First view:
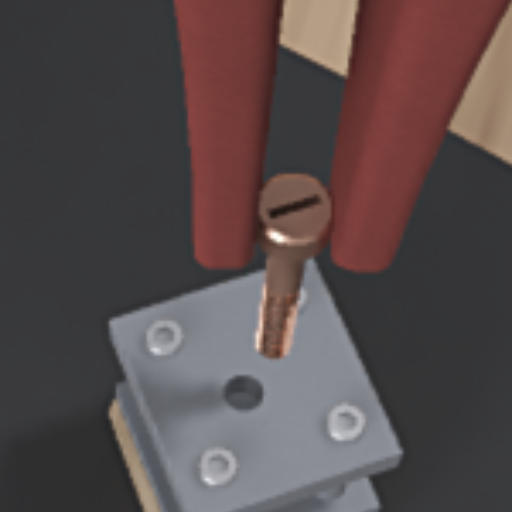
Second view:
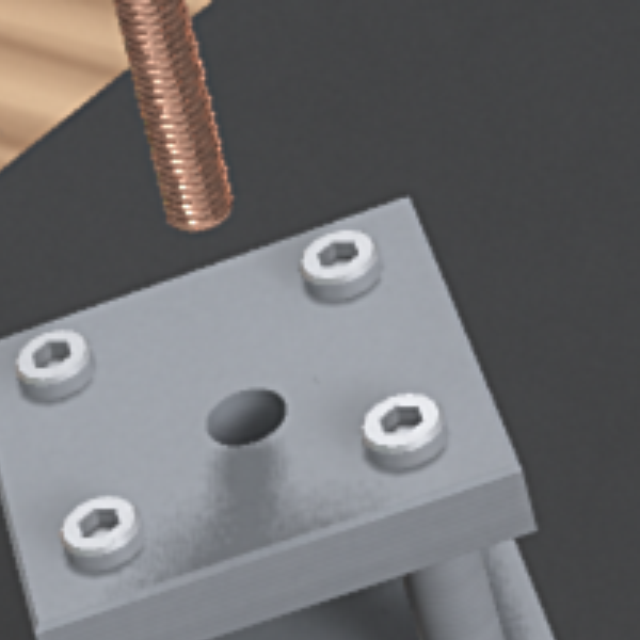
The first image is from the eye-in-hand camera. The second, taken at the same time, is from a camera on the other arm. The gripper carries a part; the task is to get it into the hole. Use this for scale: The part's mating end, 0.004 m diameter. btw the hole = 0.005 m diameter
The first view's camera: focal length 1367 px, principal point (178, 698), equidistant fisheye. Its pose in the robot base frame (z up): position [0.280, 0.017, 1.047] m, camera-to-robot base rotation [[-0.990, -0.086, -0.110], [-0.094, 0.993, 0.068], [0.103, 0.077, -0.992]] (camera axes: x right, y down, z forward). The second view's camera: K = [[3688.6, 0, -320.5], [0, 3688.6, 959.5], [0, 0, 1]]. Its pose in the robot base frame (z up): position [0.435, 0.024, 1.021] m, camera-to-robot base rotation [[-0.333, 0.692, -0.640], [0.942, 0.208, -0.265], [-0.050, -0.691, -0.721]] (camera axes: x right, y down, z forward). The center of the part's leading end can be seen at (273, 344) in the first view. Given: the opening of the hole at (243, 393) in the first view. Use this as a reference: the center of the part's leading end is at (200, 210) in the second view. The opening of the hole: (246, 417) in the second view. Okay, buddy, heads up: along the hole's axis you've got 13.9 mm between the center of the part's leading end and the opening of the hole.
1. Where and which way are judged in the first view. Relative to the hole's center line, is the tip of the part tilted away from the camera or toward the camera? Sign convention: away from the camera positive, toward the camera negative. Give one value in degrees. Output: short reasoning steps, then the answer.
Tip at (273, 344)
30 mm back along its center line: (292, 221)
If it were straight, that would be at (293, 206)
The difference has a component of 14.8 px toward the camera
At about 8.81 px/mm, that's 14.8 / 8.81 = 1.7 mm
Its rear end leans asin(1.7 / 30) = 3° that way, so its tip points away from the camera
Answer: 3

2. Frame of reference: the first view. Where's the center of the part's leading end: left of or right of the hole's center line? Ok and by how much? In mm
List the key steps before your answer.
Tip at (273, 344), hole at (243, 393)
Gap along the axis ≈ 13.9 mm
Pushed straight in, it lands at (266, 394)
Its miss has a component of 22.6 px right
Scale that way ≈ 8.1 px/mm
Offset = 22.6 / 8.1 = 2.8 mm
Answer: Right, 2.8 mm

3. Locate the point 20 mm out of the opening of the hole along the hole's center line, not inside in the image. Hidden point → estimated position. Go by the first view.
(251, 318)

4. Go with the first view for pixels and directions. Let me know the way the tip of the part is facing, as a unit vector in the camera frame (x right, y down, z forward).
[0.00, 0.14, 0.99]

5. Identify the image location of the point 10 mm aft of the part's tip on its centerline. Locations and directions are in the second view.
(167, 74)

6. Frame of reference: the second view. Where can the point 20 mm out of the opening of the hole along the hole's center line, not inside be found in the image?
(164, 160)

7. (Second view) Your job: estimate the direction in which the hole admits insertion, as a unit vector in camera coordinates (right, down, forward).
[0.34, 0.63, 0.70]

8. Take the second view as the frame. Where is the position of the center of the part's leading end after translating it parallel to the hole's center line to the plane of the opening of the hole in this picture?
(254, 385)

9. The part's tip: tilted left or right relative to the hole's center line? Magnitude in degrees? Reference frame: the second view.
Left, 3°

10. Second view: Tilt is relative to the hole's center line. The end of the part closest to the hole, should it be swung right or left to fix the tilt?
It should be swung right.
